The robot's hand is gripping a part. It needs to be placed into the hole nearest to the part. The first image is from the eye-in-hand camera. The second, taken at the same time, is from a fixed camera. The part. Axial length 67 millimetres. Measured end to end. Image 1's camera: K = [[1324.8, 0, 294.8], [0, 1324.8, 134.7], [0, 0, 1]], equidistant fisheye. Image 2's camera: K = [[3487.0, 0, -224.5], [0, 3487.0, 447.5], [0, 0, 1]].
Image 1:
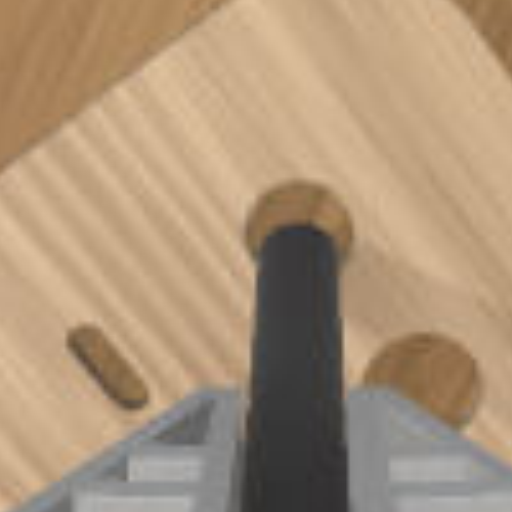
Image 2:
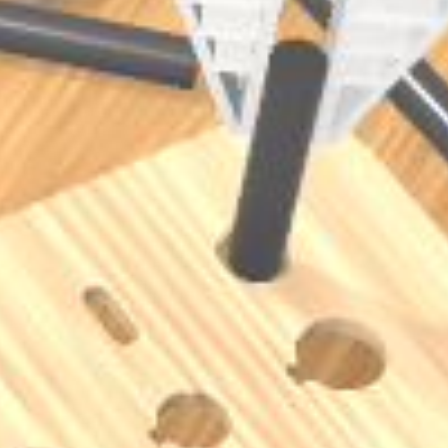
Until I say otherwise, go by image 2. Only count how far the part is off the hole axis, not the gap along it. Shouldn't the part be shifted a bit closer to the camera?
No
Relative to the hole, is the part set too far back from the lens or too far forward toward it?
Too far forward toward the lens, 3 mm.
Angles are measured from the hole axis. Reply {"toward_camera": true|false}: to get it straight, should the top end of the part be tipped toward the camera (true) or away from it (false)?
{"toward_camera": false}
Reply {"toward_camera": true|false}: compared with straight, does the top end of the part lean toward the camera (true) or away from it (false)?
{"toward_camera": true}
